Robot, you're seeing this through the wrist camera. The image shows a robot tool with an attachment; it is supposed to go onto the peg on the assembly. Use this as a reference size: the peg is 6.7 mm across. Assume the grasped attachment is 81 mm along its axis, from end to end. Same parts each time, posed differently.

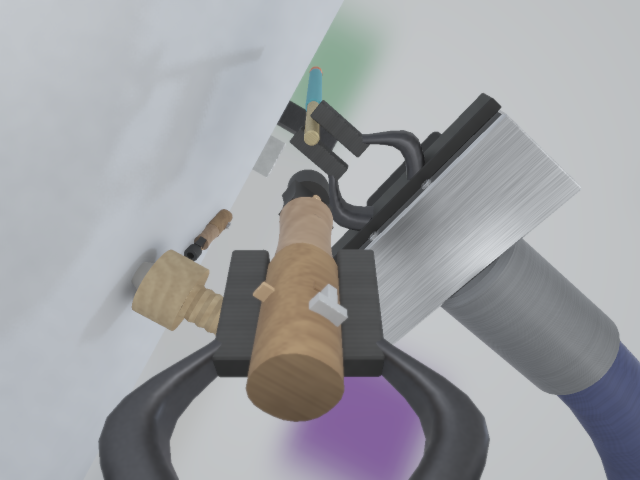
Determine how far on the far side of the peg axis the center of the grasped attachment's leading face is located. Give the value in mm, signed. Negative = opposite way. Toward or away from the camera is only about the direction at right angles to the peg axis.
0

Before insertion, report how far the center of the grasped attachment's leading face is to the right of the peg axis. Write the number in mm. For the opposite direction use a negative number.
0

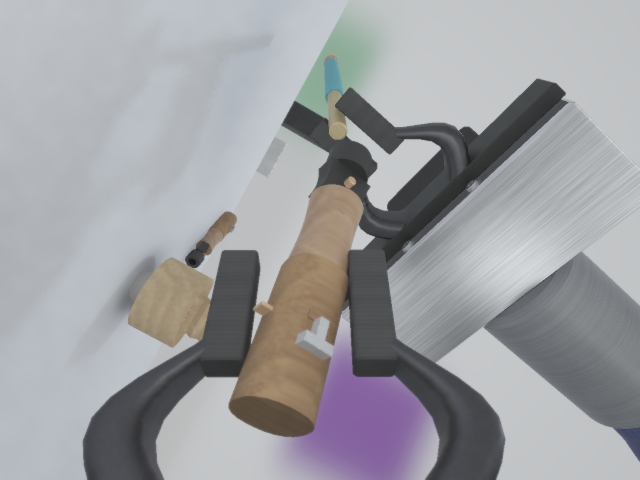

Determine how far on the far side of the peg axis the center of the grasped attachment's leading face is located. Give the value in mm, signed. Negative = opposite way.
1

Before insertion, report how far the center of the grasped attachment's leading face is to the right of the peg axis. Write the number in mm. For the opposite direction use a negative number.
3

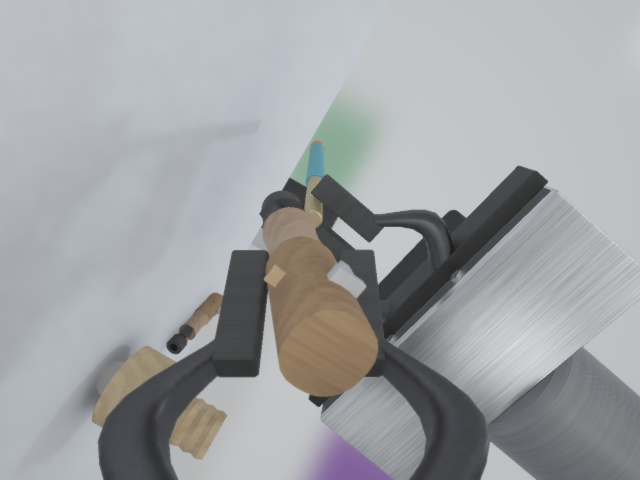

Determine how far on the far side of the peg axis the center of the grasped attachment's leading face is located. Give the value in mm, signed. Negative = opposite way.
-3

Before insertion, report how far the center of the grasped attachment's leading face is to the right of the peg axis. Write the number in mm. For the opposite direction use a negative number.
-11

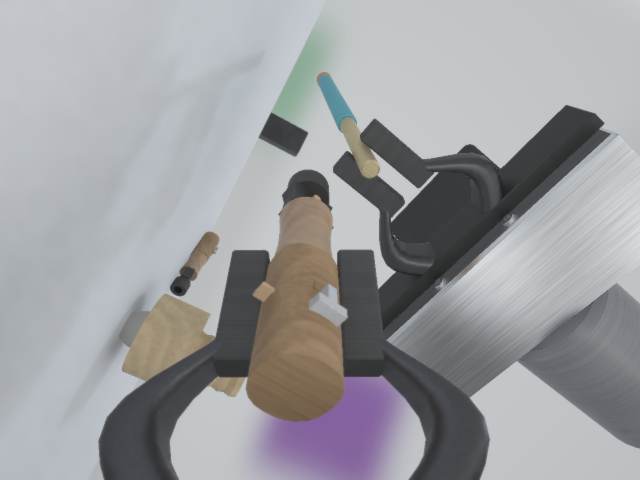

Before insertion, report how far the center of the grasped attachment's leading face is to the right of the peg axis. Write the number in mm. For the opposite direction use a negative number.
-21

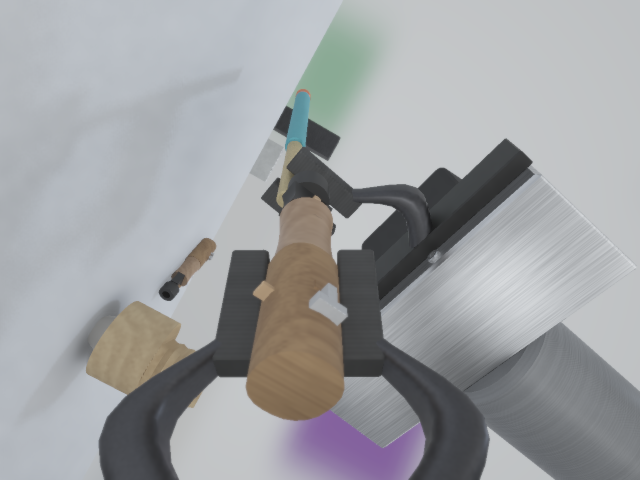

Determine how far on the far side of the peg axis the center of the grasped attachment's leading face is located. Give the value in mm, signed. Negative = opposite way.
-5

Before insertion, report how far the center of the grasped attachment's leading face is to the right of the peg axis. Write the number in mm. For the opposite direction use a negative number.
7

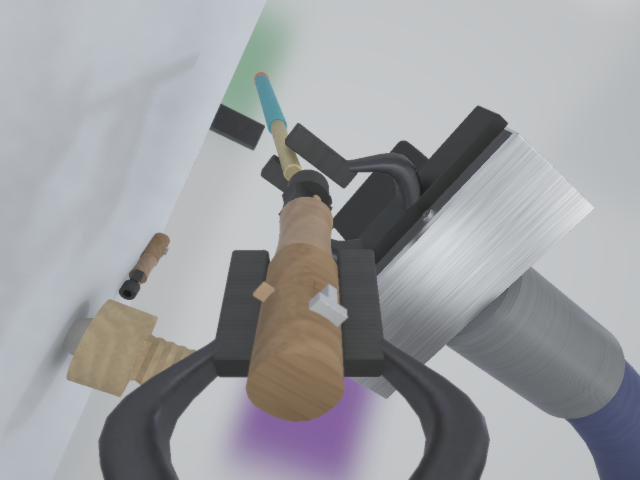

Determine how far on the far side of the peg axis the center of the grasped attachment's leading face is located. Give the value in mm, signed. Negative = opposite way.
1

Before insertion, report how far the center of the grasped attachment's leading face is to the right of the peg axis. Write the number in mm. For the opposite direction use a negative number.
3

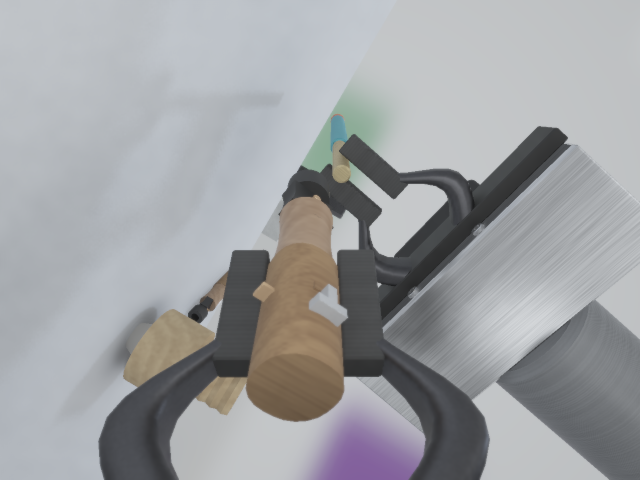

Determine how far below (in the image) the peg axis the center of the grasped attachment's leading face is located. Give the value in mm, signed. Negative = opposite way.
0

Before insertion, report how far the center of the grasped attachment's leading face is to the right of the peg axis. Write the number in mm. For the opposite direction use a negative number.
-11

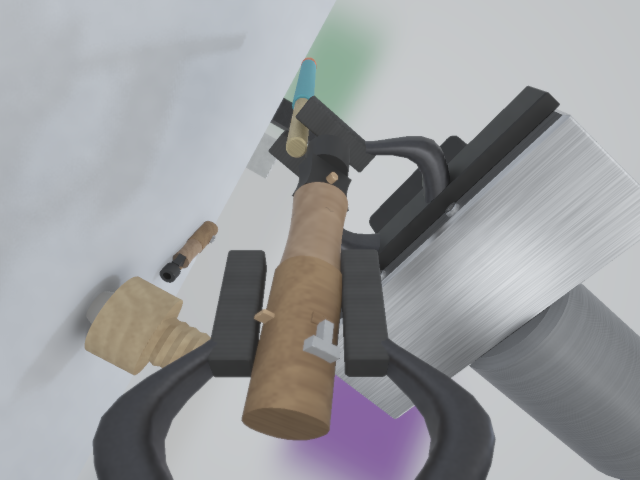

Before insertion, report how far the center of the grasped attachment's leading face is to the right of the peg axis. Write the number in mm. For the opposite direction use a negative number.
10
